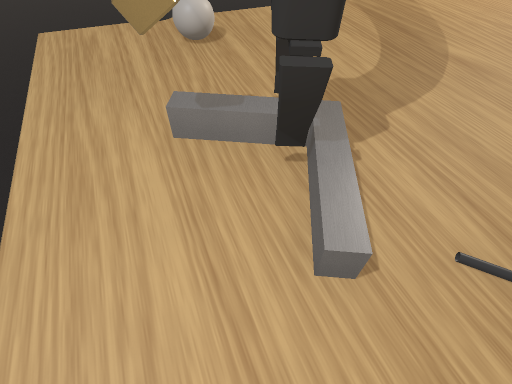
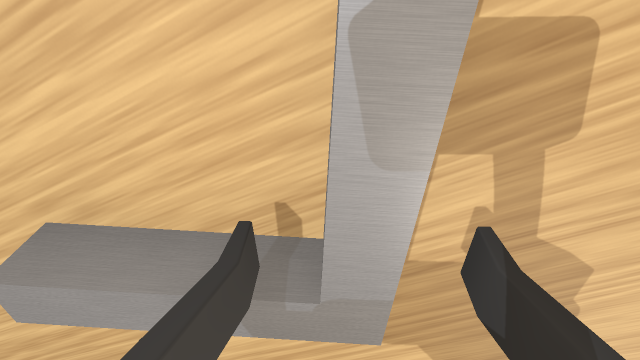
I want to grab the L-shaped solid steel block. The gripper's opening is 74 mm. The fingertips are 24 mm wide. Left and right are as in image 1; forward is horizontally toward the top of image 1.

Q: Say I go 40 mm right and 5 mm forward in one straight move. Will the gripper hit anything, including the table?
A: Yes.
